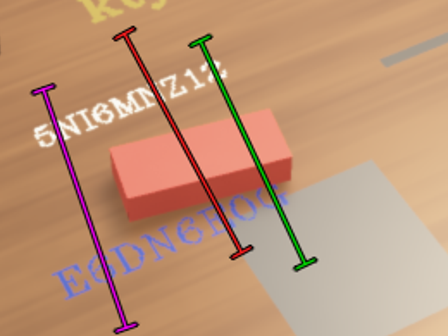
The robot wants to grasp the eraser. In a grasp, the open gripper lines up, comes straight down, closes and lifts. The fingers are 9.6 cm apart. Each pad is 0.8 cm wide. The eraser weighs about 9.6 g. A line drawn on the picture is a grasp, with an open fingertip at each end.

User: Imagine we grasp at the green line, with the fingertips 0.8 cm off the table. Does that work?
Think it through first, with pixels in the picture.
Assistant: Open fingertips: [200, 41] and [305, 264]
Way in: clear.
The fingers overlap it by 0.3 cm from their tips.
Width at the pads: 2.0 cm
Once gripped, the pads press on it head-on.
Weight: about 9.6 g
Center of mass: [200, 164], 1.6 cm horizontally from the middle of where it's gripped
The pads can hold that.
Answer: Yes.
